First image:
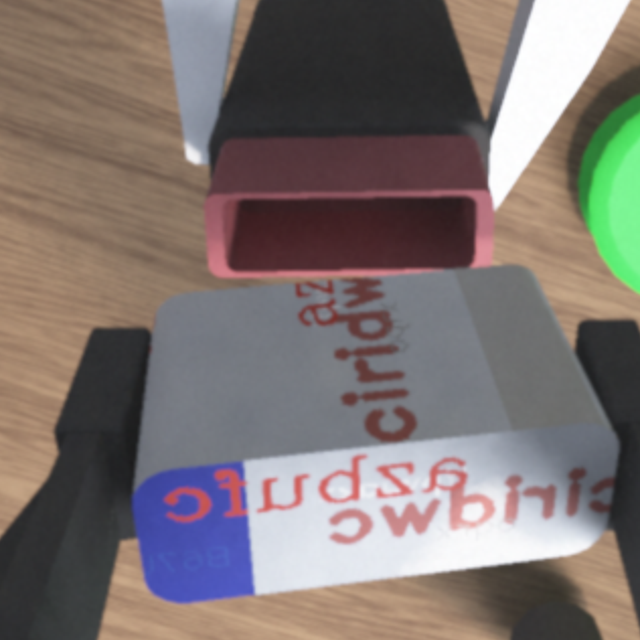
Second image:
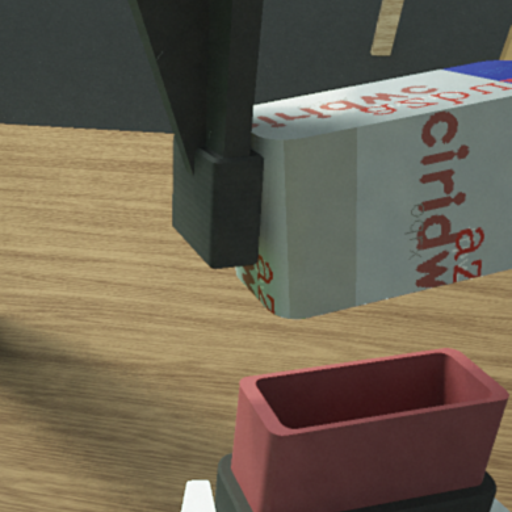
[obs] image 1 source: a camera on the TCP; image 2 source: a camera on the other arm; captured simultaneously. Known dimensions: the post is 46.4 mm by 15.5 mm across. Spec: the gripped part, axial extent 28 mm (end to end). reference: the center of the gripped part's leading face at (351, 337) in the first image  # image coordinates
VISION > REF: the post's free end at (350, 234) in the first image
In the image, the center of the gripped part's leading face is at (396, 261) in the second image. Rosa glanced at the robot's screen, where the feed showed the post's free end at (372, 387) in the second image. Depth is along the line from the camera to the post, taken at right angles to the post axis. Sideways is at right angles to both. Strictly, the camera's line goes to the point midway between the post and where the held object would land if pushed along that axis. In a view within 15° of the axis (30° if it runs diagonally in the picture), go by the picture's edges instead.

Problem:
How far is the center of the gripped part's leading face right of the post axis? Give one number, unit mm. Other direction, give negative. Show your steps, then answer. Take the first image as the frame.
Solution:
Leading end at (351, 337), post at (350, 234)
Gap along the axis ≈ 26.3 mm
Pushed straight on, it lands at (352, 234)
Its miss has a component of 2.1 px right
Scale that way ≈ 6.19 px/mm
Offset = 2.1 / 6.19 = 0.3 mm
So: 0.3
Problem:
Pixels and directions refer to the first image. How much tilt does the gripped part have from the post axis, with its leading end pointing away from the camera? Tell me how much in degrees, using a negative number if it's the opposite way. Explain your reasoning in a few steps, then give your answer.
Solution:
If it were straight, the gripped part would be seen about 37° from end-on
It's seen about 41° from end-on
Its tail end leans 41 - 37 = 4° away from the camera, so its leading end points towards the camera
So: -4
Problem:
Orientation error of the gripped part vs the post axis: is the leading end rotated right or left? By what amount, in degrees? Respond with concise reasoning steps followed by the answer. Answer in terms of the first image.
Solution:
Leading end at (351, 337)
20 mm back along its center line: (372, 455)
If it were straight, that would be at (351, 448)
The difference has a component of 21.5 px right
At about 8.79 px/mm, that's 21.5 / 8.79 = 2.4 mm
Its tail end leans asin(2.4 / 20) = 7° that way, so its leading end points left
So: 7 deg left
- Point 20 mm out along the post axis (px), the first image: (349, 309)
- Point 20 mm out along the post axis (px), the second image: (391, 293)
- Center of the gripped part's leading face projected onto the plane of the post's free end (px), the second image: (370, 388)
